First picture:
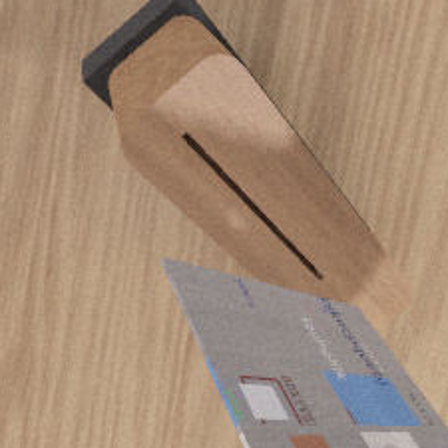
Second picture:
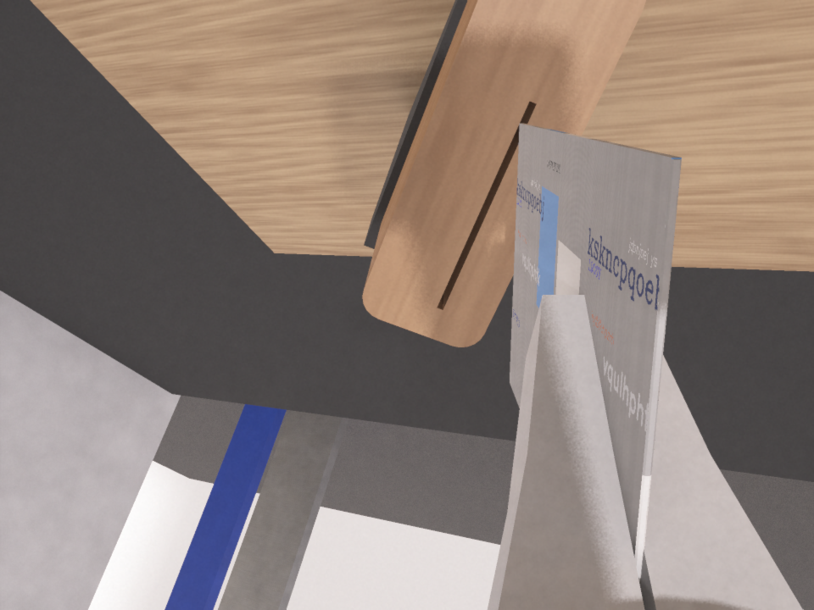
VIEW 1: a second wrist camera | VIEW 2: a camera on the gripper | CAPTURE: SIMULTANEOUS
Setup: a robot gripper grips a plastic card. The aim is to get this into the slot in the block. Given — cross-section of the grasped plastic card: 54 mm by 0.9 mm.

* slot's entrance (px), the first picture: x=262, y=216
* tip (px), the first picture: x=275, y=286
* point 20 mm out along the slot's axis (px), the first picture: x=285, y=254
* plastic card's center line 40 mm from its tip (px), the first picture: x=361, y=425
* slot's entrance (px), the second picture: x=483, y=212
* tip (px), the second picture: x=516, y=258
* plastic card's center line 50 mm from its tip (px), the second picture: x=568, y=331
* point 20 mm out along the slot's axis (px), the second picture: x=486, y=243
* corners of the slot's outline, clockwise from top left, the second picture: x=528, y=103, x=535, y=106, x=444, y=307, x=437, y=305
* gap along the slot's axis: 25.6 mm
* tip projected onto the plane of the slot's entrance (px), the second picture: x=508, y=217
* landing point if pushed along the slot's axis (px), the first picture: x=247, y=234
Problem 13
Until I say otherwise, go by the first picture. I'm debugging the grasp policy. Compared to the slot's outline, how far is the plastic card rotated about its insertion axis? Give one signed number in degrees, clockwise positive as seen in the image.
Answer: -21°
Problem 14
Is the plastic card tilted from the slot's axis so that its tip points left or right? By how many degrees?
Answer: left, 3°
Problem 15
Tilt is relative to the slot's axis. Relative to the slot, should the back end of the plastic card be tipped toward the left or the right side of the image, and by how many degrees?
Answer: Toward the left side, 3 degrees
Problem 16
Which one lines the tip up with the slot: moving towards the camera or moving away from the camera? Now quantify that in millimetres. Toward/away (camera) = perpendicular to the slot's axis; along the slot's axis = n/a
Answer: towards, 2.5 mm
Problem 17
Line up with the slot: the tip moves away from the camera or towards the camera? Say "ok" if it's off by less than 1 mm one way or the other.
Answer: towards
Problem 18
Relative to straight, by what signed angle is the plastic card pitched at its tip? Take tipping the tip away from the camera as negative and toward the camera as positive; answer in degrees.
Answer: +11°
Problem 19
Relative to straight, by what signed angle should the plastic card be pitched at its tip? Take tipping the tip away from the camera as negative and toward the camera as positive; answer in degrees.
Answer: -11°
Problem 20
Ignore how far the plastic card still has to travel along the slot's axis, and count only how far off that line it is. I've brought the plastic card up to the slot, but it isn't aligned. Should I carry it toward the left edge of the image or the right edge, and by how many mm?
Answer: The right edge, 5.4 mm
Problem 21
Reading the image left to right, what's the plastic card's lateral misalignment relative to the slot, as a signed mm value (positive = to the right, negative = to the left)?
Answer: -5.4 mm
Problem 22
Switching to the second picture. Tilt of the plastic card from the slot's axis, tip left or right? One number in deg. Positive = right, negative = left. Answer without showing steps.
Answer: -6
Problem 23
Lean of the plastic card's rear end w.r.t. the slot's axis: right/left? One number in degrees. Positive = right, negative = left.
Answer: 6
